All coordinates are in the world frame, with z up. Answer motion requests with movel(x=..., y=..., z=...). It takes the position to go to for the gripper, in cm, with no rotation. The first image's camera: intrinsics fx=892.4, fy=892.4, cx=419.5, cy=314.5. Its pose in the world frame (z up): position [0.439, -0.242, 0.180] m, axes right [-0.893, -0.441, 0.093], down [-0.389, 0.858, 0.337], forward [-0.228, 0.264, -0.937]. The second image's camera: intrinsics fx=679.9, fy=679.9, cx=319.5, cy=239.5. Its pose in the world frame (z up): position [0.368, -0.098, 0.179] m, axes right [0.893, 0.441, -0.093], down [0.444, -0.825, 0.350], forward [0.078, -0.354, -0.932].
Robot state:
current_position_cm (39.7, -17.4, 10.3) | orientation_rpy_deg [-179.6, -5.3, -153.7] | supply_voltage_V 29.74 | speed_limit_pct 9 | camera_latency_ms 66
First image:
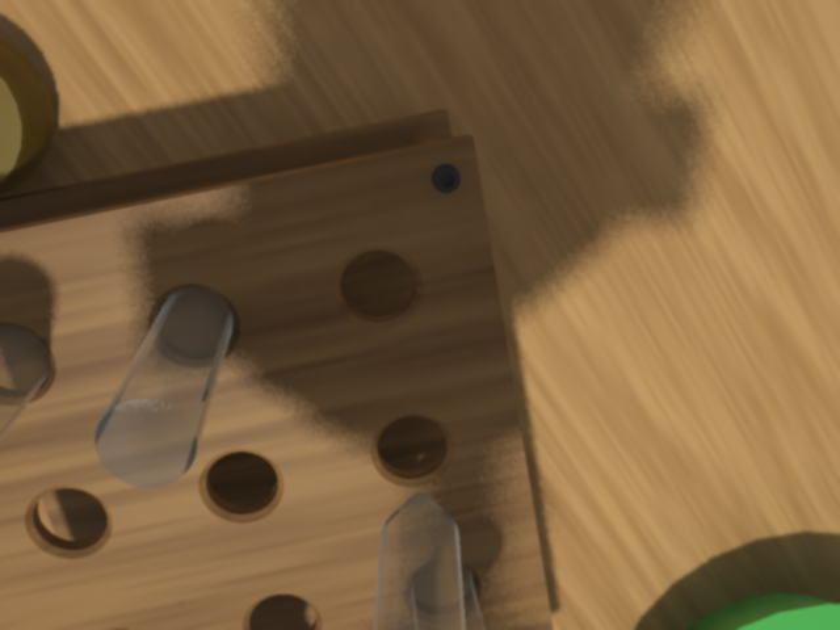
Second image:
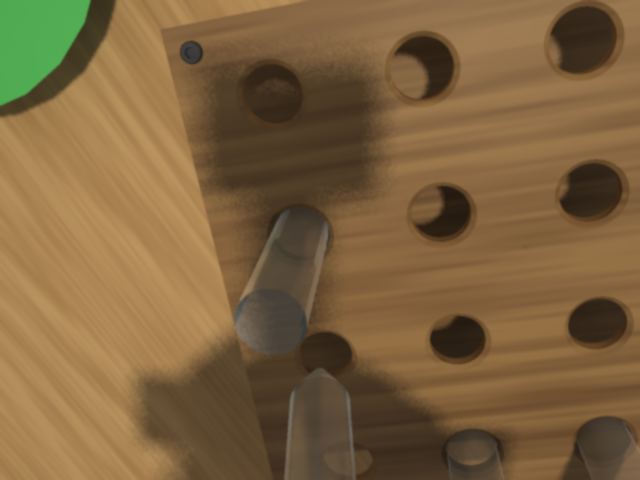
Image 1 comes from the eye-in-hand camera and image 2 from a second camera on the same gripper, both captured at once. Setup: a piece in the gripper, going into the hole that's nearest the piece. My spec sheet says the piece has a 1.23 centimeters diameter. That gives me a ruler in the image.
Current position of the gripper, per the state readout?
(39.7, -17.4, 10.3)

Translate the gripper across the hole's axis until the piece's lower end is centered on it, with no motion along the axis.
movel(x=39.8, y=-17.7, z=10.3)

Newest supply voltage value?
29.74 V

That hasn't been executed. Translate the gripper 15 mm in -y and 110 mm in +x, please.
movel(x=50.7, y=-18.9, z=10.3)
